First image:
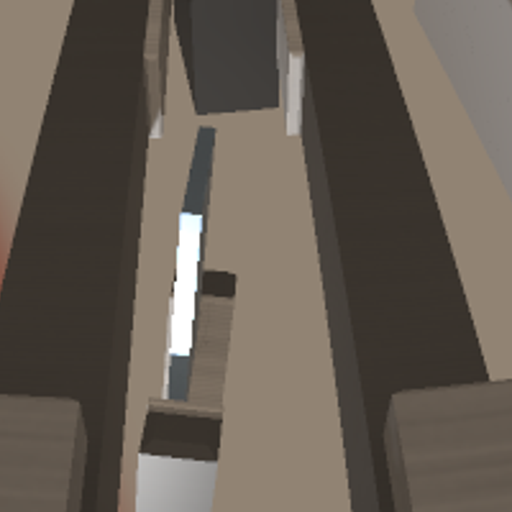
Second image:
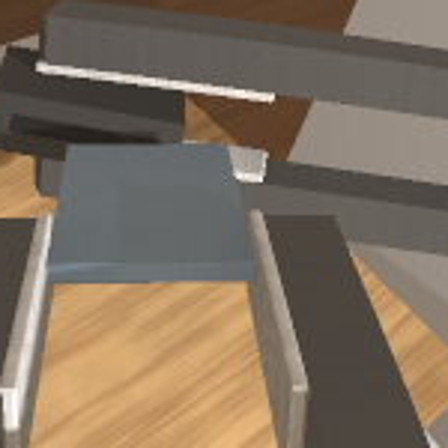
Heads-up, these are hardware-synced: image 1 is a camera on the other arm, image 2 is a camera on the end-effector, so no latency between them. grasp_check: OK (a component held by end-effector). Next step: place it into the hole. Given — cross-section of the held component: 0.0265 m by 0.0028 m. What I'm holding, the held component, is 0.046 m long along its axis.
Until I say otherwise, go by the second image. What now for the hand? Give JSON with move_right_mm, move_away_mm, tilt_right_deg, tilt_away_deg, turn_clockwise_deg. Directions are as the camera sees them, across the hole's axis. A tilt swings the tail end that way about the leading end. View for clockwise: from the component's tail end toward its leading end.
{"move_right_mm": -11.3, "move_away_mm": 3.9, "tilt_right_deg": -1, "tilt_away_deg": 6, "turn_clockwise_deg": 11}
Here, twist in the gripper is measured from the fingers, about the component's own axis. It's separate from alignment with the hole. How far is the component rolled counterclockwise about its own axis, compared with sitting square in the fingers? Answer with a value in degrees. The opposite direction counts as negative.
0.0
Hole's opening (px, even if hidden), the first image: (220, 61)
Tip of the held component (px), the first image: (200, 166)
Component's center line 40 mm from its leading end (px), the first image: (183, 364)
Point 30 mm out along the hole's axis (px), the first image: (226, 222)
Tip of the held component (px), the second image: (147, 151)
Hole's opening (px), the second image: (83, 136)
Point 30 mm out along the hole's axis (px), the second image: (70, 219)
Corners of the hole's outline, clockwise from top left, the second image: (9, 114), (159, 141), (155, 158), (7, 131)
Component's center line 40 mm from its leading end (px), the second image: (150, 253)
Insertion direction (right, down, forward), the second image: [0.05, -0.48, 0.87]
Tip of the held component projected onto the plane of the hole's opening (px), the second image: (148, 122)
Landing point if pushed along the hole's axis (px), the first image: (196, 94)
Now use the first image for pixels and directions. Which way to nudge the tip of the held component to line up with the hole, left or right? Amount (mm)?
Right, 4 mm
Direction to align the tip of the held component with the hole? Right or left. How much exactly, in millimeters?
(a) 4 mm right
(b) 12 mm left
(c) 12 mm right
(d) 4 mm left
a
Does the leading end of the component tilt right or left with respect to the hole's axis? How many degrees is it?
Right, 6.4°
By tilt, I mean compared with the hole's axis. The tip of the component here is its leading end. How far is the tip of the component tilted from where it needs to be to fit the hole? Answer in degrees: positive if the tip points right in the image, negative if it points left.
+6.4°
